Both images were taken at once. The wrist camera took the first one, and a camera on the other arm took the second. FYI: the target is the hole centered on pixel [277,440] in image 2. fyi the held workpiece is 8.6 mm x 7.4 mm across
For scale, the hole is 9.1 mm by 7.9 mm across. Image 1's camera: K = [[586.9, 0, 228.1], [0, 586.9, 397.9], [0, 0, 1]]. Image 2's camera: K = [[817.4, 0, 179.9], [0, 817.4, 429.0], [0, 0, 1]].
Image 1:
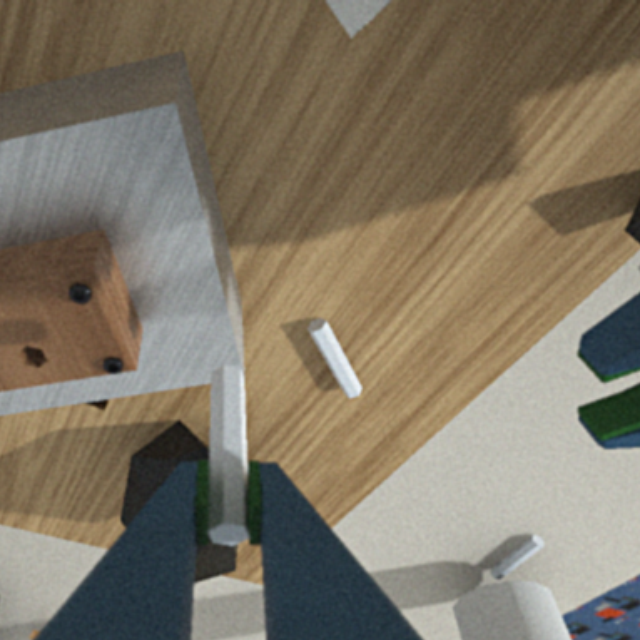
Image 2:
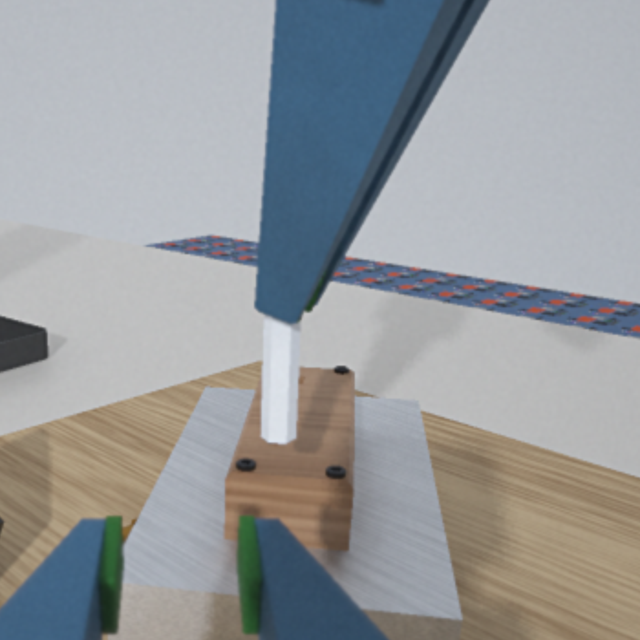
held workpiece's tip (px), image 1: (227, 376)
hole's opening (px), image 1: (32, 357)
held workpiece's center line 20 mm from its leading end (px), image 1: (228, 437)
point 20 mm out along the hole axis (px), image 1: (16, 404)
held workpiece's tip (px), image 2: (278, 437)
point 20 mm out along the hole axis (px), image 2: (280, 382)
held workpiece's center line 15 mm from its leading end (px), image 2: (280, 379)
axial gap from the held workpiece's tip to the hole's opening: 26.6 mm
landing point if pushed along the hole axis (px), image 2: (274, 531)
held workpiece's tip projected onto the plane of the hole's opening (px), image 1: (227, 312)
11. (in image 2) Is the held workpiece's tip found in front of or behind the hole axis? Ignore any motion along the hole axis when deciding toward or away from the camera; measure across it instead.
in front
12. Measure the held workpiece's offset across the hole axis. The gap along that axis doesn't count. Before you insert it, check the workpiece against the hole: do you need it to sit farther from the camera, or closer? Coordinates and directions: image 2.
Farther
